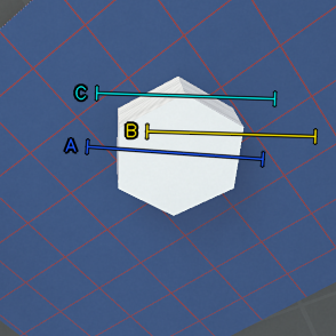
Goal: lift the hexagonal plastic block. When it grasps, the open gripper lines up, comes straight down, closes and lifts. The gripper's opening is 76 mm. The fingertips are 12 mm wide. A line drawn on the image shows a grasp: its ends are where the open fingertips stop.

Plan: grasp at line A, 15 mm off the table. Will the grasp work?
Yes.
